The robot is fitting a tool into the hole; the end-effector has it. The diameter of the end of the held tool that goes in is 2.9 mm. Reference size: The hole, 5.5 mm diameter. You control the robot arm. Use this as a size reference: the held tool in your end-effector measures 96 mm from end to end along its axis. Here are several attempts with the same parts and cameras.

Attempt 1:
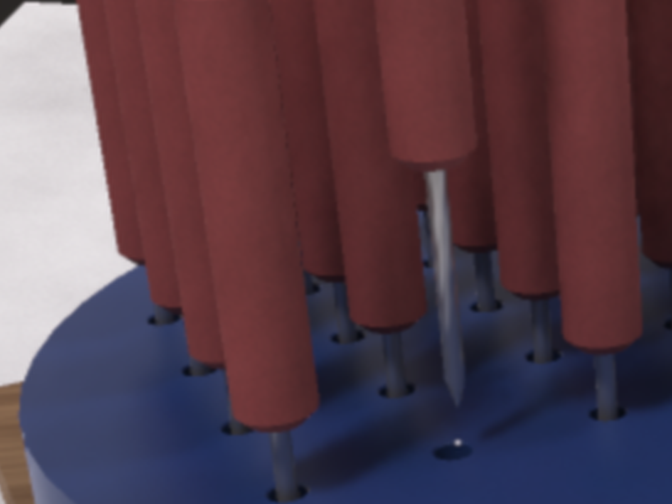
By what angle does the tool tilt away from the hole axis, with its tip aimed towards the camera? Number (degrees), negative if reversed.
0.1

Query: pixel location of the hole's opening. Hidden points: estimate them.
(453, 450)

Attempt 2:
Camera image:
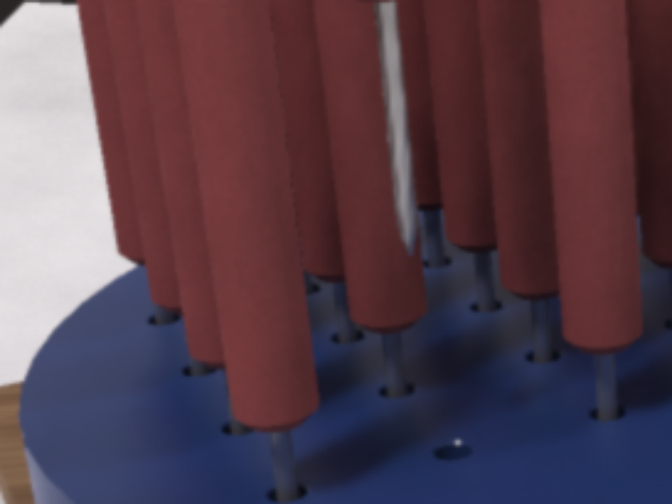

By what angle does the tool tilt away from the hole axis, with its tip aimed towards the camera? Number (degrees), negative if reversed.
0.0

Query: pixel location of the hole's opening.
(453, 450)

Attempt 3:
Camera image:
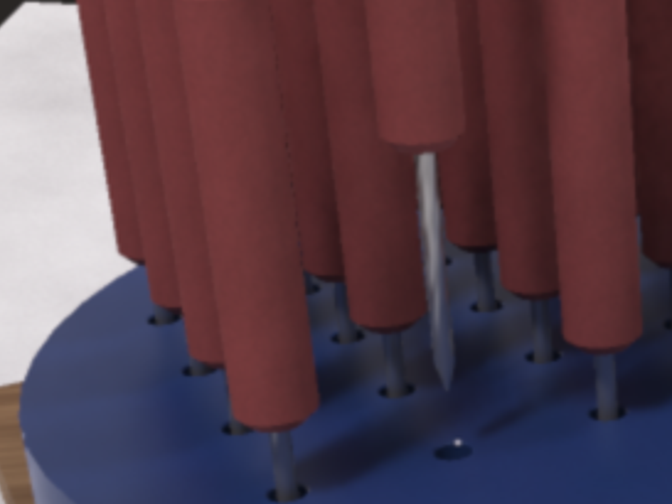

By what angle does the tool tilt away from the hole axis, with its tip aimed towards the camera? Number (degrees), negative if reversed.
0.0

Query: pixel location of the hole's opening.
(453, 450)

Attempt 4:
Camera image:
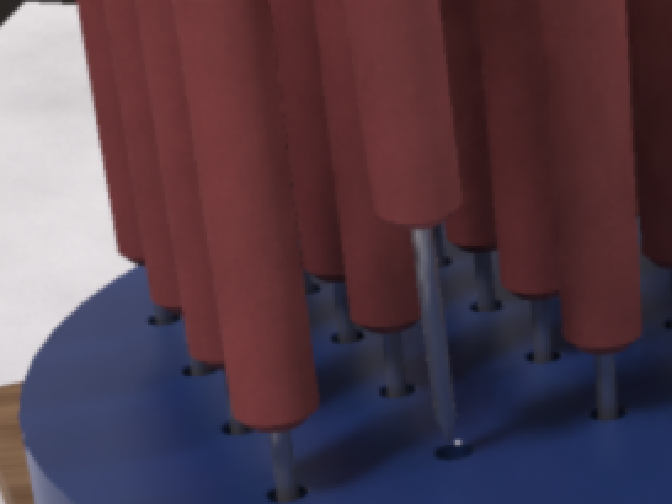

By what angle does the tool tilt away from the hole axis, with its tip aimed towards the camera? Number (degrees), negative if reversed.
-8.3

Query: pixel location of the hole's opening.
(453, 450)

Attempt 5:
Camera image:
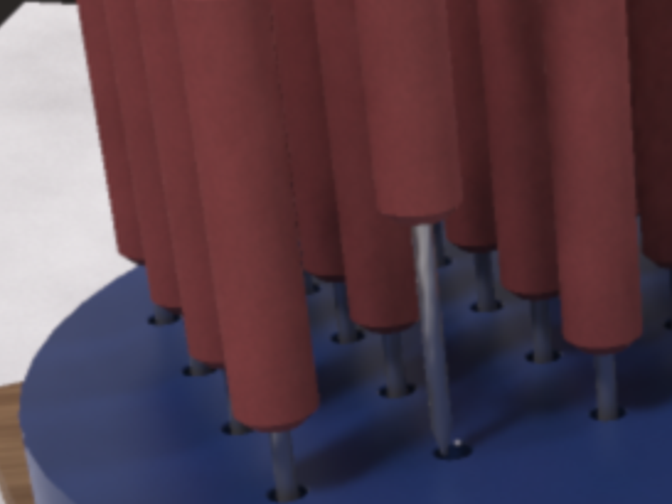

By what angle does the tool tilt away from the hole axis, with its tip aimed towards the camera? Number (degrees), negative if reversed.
-0.1

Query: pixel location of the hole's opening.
(453, 450)

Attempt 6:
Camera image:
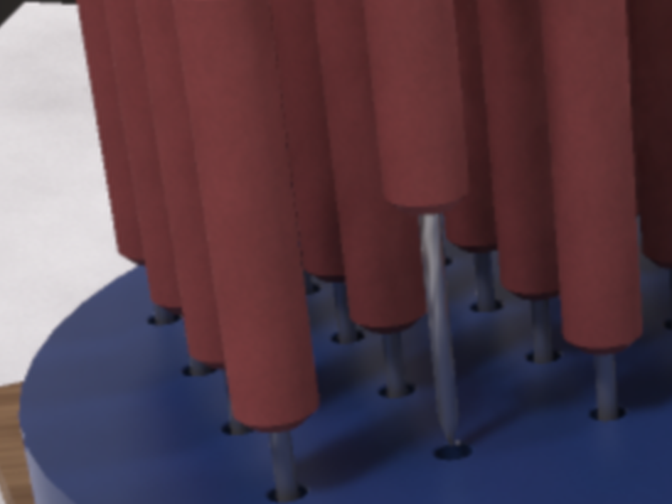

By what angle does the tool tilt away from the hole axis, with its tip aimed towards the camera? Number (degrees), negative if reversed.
0.0

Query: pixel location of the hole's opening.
(453, 450)

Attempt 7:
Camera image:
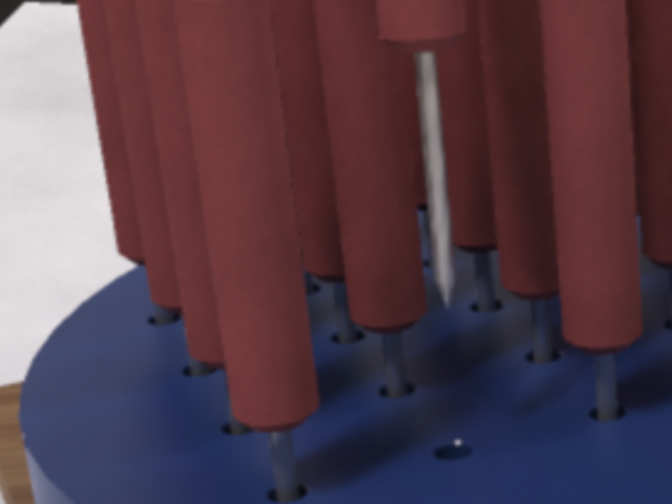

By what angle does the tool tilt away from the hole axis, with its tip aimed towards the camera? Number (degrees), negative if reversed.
7.2

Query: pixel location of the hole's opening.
(453, 450)

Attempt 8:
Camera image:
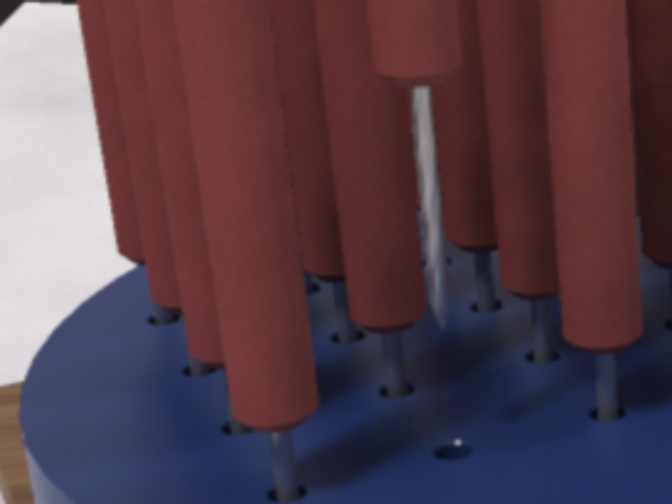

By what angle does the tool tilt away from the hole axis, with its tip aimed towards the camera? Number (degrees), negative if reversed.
-0.1

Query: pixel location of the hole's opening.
(453, 450)
